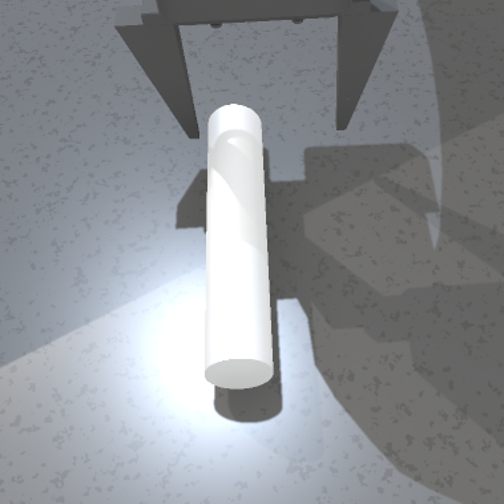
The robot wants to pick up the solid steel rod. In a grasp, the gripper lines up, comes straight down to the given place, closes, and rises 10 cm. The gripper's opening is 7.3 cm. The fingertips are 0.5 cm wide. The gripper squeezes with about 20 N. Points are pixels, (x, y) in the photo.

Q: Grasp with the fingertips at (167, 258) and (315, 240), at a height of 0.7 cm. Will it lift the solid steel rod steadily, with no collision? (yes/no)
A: yes
